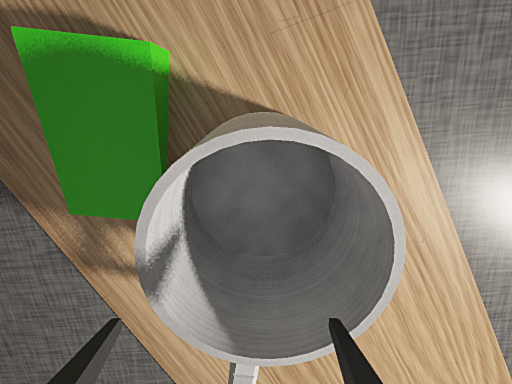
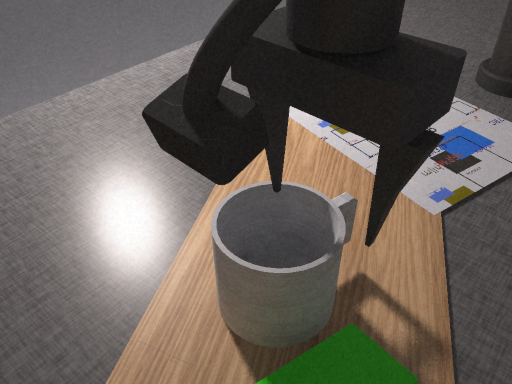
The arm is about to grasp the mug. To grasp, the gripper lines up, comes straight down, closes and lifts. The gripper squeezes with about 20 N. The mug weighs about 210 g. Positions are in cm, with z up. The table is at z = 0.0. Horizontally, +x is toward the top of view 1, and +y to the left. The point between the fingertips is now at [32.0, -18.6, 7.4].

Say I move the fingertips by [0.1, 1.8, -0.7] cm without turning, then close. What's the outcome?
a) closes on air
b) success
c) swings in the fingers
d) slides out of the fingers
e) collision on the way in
b

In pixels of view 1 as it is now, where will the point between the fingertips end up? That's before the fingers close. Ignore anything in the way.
[178, 306]
